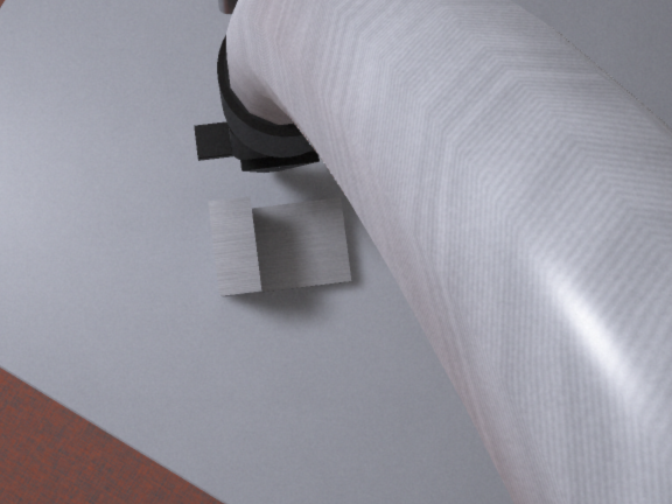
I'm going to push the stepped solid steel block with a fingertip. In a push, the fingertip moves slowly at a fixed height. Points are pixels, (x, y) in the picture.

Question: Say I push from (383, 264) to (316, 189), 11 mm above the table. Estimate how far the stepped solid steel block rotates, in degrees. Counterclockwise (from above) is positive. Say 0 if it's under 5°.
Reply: 25
